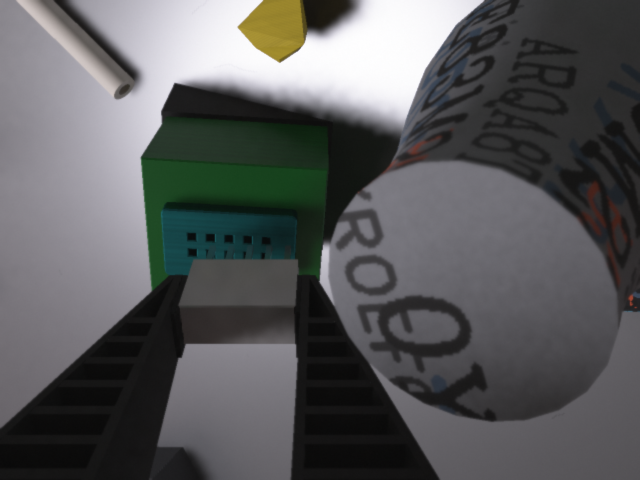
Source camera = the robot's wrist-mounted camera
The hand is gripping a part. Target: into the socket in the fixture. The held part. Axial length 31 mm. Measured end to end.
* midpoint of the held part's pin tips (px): (251, 255)
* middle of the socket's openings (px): (229, 247)
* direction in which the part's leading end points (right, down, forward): [0.00, -0.50, 0.87]
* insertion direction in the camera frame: [0.00, -0.50, 0.87]
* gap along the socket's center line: 4 mm
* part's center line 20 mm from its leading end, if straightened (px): (243, 298)

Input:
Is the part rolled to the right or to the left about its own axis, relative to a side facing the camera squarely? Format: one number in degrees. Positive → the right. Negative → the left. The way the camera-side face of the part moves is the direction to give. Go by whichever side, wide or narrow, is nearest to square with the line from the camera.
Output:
-11.8

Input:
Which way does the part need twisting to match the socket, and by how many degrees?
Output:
Clockwise, 3.8°

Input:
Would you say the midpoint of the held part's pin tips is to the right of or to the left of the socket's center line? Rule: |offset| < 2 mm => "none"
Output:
right

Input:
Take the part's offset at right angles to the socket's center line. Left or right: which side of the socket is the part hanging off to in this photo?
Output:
right
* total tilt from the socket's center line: 0.0 degrees
